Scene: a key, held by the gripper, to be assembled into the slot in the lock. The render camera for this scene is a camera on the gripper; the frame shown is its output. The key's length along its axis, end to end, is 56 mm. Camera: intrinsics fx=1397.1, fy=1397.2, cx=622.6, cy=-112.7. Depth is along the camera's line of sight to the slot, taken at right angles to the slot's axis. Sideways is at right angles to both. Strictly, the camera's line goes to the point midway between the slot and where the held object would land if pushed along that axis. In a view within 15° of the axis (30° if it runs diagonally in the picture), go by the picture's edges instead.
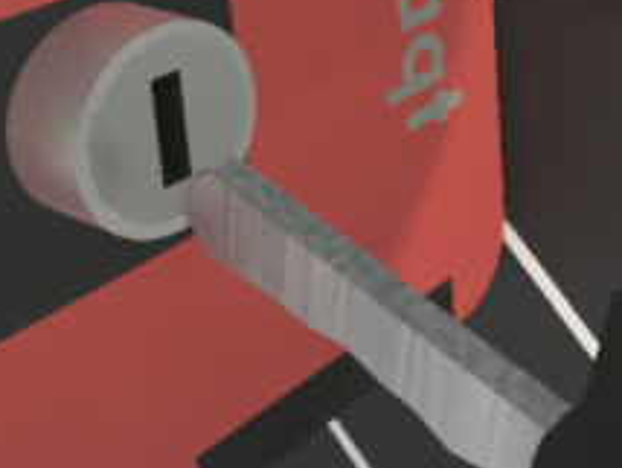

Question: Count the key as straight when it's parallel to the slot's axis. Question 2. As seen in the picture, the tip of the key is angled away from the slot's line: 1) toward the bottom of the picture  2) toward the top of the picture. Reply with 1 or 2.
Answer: 2
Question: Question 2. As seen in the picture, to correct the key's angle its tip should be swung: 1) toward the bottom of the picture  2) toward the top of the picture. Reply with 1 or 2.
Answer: 1
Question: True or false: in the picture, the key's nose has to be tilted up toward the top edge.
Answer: False
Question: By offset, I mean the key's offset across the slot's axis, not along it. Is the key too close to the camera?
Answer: Yes.
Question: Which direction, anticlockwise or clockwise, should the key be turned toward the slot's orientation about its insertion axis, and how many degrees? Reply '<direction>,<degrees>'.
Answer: clockwise,7
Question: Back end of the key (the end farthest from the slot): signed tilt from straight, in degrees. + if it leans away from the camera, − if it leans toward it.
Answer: 11°
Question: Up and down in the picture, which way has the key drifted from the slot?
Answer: Down
